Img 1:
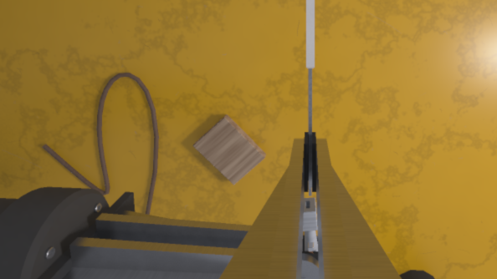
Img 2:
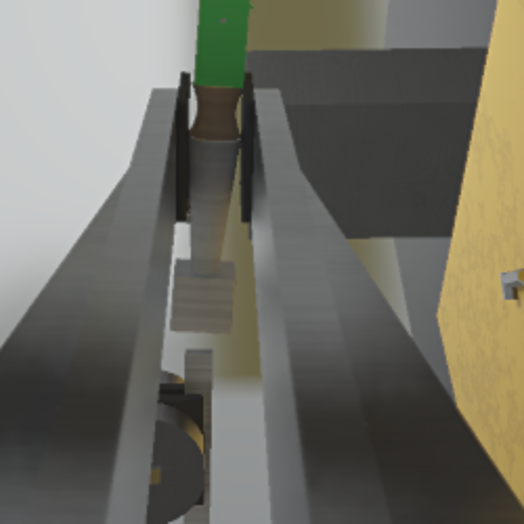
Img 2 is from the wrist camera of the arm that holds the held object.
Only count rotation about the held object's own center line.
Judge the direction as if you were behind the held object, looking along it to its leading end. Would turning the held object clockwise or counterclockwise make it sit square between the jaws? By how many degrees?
clockwise, 0.1°

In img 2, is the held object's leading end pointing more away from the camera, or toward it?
away
